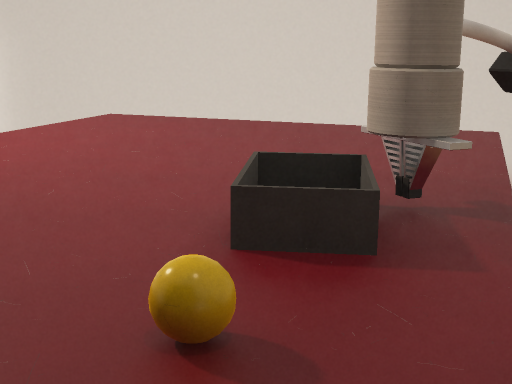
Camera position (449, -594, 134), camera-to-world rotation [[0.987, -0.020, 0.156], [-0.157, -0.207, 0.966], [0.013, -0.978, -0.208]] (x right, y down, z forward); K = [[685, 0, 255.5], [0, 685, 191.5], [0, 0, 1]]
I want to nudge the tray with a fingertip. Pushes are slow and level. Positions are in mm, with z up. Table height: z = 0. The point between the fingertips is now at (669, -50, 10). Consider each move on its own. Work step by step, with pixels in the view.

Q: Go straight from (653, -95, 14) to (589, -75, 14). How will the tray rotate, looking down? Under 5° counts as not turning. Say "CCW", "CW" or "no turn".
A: Center of mass: (306, 204)
Path: (411, 204) to (325, 200)
Looking along the push, its line passes 23 mm right of the center of mass.
Pushing on the right turns it counterclockwise.
Answer: CCW

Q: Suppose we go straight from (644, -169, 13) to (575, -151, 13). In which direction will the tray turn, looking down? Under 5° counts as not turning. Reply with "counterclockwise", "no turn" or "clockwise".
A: Center of mass: (306, 204)
Path: (437, 230) to (332, 226)
Looking along the push, its line passes 54 mm left of the center of mass.
Pushing on the left turns it clockwise.
Answer: clockwise

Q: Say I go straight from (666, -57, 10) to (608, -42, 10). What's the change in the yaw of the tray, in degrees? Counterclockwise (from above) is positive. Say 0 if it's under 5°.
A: Center of mass: (306, 204)
Path: (408, 198) to (337, 195)
Looking along the push, its line passes 59 mm right of the center of mass.
Pushing on the right turns it counterclockwise.
Answer: 19
